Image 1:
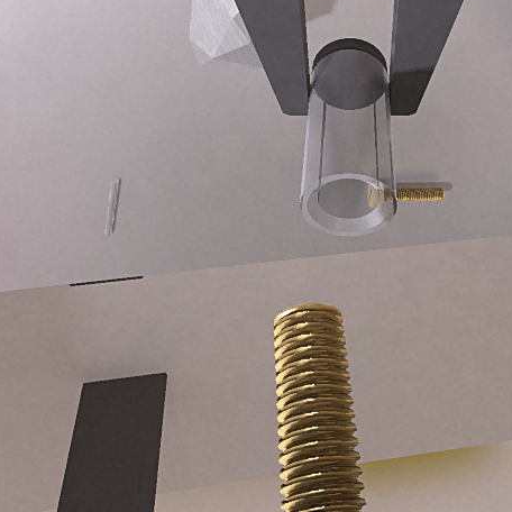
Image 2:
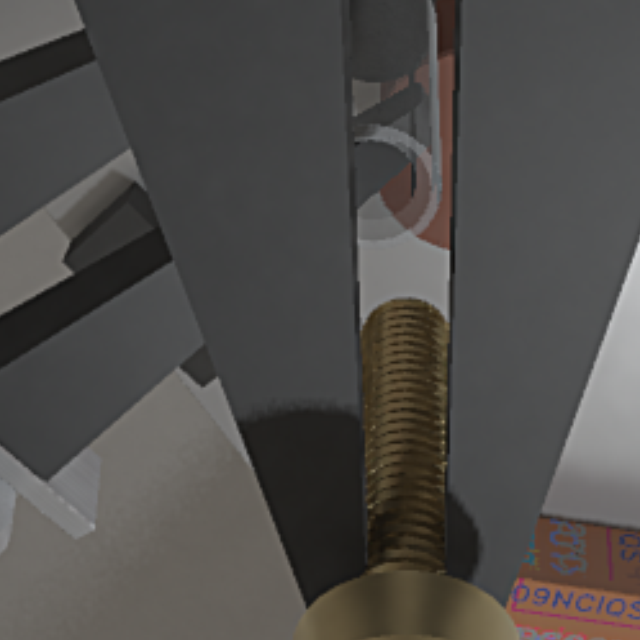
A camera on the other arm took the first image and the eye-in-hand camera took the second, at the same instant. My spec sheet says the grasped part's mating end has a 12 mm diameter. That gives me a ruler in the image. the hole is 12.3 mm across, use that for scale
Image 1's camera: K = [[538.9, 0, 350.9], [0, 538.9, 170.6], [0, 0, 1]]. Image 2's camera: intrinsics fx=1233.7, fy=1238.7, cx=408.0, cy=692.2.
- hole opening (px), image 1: (348, 207)
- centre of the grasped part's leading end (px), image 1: (308, 317)
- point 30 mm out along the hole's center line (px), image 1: (347, 352)
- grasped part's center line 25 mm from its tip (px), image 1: (322, 485)
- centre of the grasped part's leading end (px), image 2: (405, 336)
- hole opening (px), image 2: (371, 190)
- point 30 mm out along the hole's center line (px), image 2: (369, 341)
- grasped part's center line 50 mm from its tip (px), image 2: (406, 608)
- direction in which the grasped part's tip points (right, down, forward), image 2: [0.00, -0.75, 0.66]
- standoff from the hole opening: 23.2 mm
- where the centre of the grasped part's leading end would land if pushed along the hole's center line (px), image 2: (405, 222)
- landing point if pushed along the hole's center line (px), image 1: (315, 211)

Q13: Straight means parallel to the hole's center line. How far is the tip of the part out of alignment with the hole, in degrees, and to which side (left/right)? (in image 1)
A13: 8 degrees, left

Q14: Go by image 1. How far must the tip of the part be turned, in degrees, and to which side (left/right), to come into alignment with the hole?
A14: 8 degrees, right

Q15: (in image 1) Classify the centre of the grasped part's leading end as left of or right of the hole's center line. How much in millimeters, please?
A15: left, 6.6 mm

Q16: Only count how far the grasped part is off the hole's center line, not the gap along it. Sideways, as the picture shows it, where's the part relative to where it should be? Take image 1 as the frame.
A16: Too far left

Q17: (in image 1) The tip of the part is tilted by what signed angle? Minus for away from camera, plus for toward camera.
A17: +4°

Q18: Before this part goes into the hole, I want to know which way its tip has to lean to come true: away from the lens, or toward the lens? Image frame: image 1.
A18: Away from the lens

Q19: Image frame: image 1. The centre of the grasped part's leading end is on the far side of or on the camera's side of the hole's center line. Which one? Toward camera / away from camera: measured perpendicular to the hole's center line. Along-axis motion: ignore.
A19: far side

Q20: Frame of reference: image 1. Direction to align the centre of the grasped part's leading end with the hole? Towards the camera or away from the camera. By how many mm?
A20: towards, 1.8 mm
